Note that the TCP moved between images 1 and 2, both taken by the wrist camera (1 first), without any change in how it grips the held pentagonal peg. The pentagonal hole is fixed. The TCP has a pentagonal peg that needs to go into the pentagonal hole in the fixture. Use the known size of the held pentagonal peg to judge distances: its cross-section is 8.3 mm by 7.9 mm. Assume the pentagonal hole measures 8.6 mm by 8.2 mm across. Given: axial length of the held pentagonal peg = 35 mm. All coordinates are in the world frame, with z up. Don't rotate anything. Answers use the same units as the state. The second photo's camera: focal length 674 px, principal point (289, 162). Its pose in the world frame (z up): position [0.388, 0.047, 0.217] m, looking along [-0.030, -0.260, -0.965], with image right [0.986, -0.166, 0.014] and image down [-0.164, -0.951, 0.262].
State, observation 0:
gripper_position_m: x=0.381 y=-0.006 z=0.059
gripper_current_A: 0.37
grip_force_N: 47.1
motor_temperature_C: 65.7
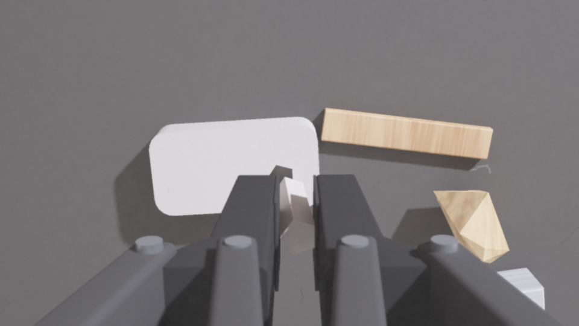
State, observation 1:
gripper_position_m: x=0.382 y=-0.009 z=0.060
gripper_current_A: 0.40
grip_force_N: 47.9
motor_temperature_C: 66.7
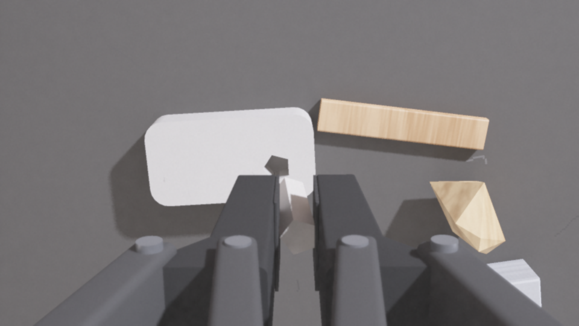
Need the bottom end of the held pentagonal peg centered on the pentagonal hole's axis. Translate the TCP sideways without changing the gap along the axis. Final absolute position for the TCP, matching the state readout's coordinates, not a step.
x=0.378 y=-0.010 z=0.060
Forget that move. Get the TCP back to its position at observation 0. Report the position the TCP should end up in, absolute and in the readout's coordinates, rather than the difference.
x=0.381 y=-0.006 z=0.059
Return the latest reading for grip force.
47.9 N
